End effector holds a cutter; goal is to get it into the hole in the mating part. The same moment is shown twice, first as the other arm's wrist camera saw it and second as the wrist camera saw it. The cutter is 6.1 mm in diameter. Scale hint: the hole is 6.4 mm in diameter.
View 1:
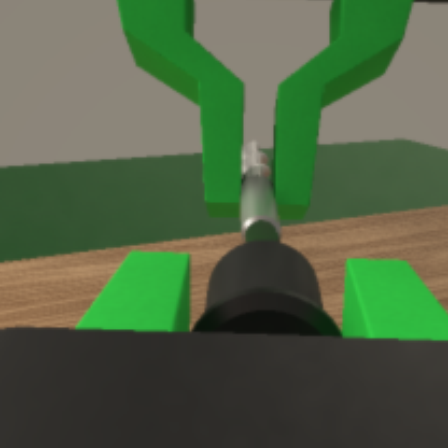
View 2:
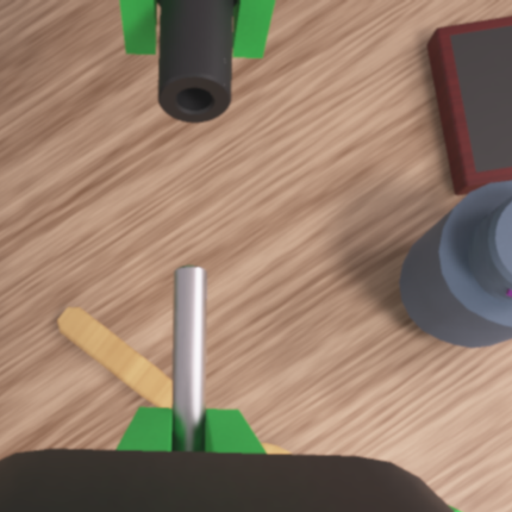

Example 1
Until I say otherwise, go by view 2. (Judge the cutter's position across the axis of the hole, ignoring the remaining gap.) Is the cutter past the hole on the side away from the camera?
Yes
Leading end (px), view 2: (190, 269)
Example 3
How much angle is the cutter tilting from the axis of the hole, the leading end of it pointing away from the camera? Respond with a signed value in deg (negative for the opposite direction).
-2
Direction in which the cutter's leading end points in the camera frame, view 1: [0.01, 0.27, -0.96]
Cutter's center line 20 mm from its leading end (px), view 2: (189, 380)
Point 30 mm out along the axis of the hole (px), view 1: (261, 224)
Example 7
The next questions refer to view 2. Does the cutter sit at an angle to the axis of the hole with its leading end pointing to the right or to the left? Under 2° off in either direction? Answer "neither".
neither
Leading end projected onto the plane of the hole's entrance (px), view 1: (263, 306)
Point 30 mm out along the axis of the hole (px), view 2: (190, 265)
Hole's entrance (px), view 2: (194, 101)
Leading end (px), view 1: (261, 235)
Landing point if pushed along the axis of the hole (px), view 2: (193, 108)
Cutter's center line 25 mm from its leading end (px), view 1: (257, 201)
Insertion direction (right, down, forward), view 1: [0.00, 0.31, -0.95]
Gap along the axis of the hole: 3.00 cm
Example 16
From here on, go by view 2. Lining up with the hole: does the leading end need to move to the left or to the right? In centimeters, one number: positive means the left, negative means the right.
-0.01
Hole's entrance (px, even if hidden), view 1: (263, 292)
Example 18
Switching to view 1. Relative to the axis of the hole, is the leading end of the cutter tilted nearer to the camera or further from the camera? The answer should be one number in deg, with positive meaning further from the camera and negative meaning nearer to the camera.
-2
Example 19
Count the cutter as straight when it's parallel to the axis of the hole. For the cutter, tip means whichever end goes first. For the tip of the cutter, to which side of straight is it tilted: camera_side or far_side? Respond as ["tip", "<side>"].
["tip", "camera_side"]
